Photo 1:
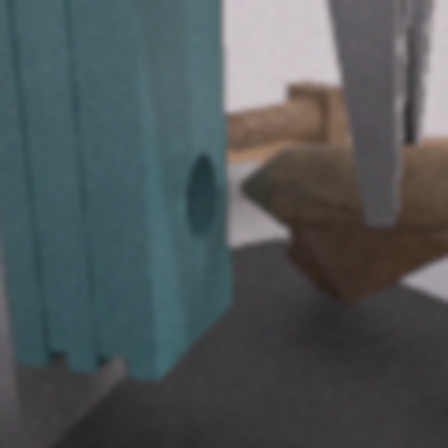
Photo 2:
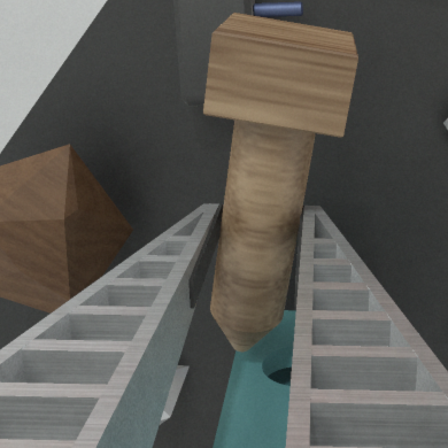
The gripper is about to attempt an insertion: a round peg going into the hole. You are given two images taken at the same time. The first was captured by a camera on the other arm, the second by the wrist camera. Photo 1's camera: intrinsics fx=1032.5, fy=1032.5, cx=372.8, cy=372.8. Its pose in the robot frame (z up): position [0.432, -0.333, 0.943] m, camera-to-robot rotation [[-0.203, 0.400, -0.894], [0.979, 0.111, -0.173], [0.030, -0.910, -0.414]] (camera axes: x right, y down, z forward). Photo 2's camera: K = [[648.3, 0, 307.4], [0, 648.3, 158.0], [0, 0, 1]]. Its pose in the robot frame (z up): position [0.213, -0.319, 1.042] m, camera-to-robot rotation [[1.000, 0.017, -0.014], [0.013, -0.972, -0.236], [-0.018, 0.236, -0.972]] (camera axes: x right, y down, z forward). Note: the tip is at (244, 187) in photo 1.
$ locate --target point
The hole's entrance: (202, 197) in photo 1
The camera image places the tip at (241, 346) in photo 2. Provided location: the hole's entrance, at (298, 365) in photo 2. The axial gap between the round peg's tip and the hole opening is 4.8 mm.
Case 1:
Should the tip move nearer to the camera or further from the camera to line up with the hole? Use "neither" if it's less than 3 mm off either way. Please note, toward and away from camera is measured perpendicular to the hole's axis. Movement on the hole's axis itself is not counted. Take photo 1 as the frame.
nearer

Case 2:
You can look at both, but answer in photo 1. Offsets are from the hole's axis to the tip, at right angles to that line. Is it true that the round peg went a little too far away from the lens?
Yes

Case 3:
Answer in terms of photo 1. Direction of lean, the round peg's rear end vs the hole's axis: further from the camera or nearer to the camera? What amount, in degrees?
10° nearer

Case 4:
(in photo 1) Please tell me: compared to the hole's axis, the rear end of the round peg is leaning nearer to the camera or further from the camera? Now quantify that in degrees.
10° nearer
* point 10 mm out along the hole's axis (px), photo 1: (243, 201)
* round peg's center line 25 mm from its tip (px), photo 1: (337, 188)
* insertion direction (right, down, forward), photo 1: [-0.98, -0.11, 0.17]
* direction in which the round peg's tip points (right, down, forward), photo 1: [-0.93, -0.07, 0.35]
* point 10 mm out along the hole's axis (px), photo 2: (299, 332)
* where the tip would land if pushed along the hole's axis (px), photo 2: (241, 361)
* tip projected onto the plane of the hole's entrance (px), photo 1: (225, 186)

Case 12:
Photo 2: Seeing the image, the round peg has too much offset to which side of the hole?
The left
